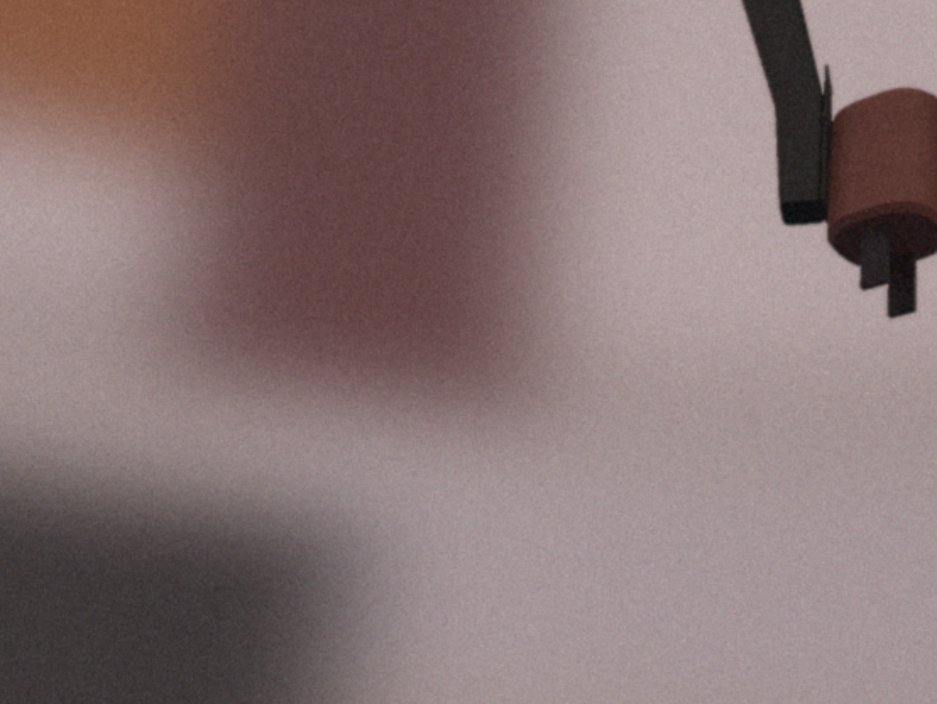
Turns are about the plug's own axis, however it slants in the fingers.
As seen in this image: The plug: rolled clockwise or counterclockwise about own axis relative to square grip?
counterclockwise

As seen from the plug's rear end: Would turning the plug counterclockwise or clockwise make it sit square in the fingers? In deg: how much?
counterclockwise, 23°

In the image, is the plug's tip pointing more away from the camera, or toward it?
toward
